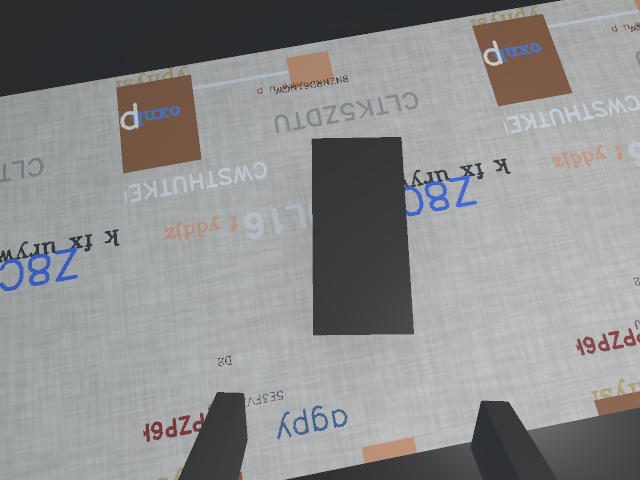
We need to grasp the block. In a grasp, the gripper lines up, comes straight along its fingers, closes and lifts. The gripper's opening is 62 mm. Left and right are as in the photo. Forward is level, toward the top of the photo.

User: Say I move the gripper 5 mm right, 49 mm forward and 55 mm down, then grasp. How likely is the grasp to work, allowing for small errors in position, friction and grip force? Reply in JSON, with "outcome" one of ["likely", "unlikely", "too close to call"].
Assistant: {"outcome": "too close to call"}
